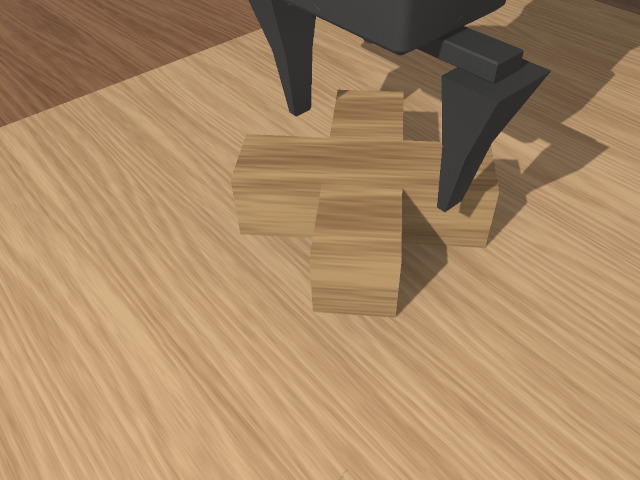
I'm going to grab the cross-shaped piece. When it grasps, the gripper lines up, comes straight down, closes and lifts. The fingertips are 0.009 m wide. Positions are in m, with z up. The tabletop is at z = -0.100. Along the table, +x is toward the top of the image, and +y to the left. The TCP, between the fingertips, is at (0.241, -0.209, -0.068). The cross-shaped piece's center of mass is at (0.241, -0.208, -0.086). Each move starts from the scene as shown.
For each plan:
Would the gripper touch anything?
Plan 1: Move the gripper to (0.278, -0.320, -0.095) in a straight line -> Yes
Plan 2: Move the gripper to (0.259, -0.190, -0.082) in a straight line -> Yes
